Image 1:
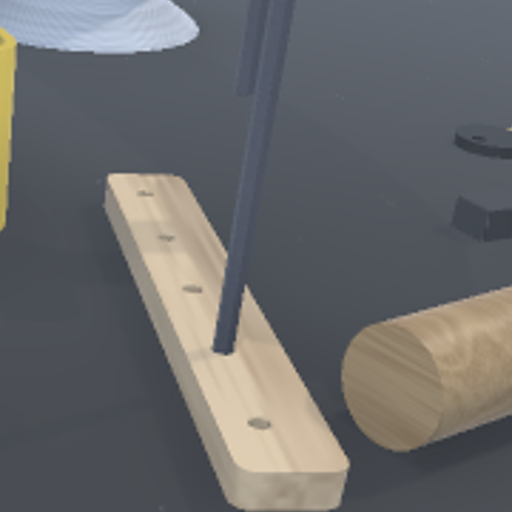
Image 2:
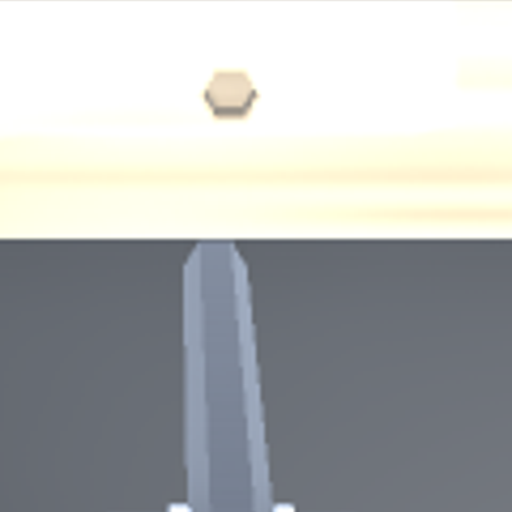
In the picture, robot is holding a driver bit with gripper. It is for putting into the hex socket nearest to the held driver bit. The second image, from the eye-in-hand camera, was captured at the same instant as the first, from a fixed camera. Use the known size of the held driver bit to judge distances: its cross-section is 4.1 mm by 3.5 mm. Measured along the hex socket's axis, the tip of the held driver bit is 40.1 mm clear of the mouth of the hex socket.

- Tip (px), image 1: (243, 93)
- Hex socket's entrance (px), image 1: (192, 288)
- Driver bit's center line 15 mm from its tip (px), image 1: (256, 8)
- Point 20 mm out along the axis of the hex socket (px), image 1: (206, 193)
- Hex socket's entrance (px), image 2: (230, 94)
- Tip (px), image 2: (214, 266)
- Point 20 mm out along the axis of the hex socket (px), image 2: (236, 148)
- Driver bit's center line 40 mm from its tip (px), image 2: (227, 466)
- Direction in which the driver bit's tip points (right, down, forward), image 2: [0.00, -0.19, 0.98]
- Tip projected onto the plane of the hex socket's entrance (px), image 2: (206, 138)
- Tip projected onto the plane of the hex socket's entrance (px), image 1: (211, 292)

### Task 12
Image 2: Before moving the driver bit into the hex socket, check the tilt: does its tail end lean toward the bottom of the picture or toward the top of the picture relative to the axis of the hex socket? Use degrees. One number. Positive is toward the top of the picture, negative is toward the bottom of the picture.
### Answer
0

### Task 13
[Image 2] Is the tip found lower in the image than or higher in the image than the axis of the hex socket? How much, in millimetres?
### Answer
Lower, 3.5 mm
